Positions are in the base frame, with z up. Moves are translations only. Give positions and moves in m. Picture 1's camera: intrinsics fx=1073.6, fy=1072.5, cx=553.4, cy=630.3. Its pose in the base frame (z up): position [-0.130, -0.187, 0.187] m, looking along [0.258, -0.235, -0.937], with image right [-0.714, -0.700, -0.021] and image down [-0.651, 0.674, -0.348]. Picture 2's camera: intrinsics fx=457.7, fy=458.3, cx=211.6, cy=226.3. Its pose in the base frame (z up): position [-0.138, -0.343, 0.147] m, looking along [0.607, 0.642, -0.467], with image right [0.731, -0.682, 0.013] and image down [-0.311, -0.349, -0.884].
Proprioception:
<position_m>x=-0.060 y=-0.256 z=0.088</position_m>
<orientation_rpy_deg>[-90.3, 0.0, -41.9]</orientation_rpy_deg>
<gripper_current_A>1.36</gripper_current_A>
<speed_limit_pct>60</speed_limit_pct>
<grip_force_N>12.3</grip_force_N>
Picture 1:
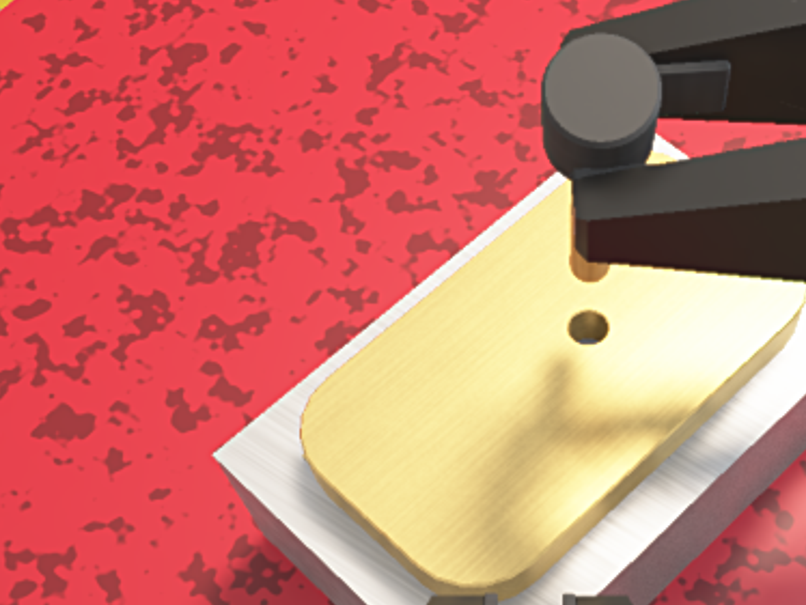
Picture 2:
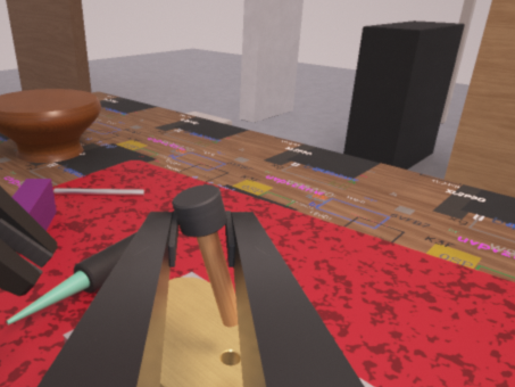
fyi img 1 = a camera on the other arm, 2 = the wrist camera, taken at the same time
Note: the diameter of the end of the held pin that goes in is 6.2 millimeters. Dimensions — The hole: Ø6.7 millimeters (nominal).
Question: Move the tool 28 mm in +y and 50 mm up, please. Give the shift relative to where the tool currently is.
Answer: x=0.000 y=0.028 z=0.050
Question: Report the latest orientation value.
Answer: [-90.3, 0.0, -41.9]
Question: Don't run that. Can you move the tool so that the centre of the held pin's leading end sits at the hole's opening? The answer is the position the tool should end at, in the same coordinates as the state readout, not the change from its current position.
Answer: x=-0.060 y=-0.256 z=0.072
